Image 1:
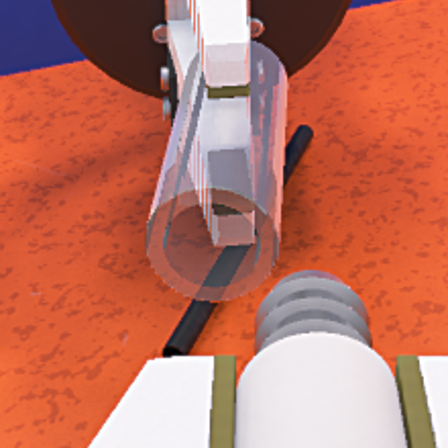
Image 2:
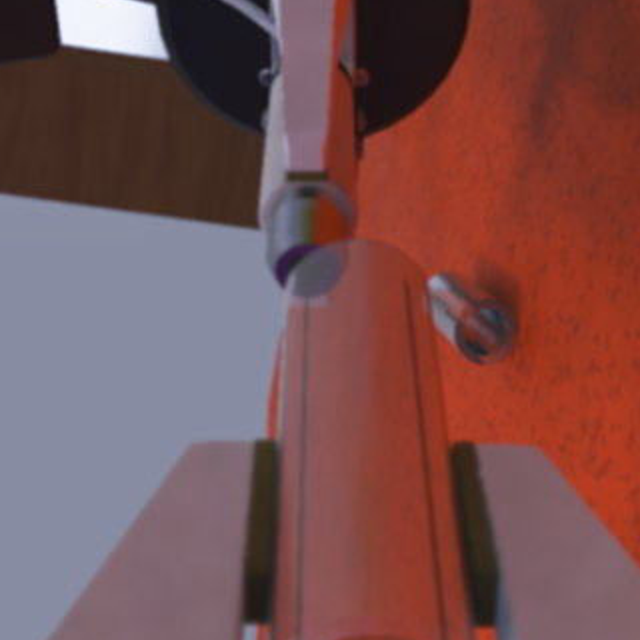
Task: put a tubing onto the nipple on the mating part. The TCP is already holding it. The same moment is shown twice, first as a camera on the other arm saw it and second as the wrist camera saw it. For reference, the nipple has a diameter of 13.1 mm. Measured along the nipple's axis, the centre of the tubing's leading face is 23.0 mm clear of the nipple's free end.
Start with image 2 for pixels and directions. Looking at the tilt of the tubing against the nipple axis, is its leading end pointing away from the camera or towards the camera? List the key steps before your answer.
If it were straight, the tubing would be seen about 37° from end-on
It's seen about 40° from end-on
Its back end leans 40 - 37 = 3° away from the camera, so its leading end points towards the camera
Answer: towards

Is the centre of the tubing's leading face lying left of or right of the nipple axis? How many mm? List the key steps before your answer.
Leading end at (357, 296), nipple at (307, 271)
Gap along the axis ≈ 23.0 mm
Pushed straight on, it lands at (352, 200)
Its miss has a component of 46.0 px right
Scale that way ≈ 6.63 px/mm
Offset = 46.0 / 6.63 = 6.9 mm
Answer: right, 6.9 mm

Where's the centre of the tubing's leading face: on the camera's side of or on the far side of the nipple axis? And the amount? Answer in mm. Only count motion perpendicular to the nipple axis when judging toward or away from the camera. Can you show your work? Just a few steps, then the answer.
Image 2: leading end at (357, 296), nipple at (307, 271)
Image 1: leading end at (211, 245), nipple at (310, 307)
Let g be the gap along the axis, d the offset away from image 2's camera, and s the offset to the right in image 2
s ≈ 6.9 mm
In image 2 it looks 3.1 mm out along the axis: 0.59 g + 0.81 d - 0.03 s = 3.1
In image 1 it looks -13.1 mm across the axis (right is positive): 1.0 d - 0.07 s = -13.1
Solving: g = 22.9 mm, d = -12.6 mm
Answer: camera's side, 12.6 mm
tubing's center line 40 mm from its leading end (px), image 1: (232, 113)
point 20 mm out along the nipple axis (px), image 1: (304, 213)
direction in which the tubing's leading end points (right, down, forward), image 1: [-0.04, 0.34, -0.94]
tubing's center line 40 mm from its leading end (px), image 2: (368, 569)
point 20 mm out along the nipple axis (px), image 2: (305, 358)
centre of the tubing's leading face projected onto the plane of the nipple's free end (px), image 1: (202, 357)
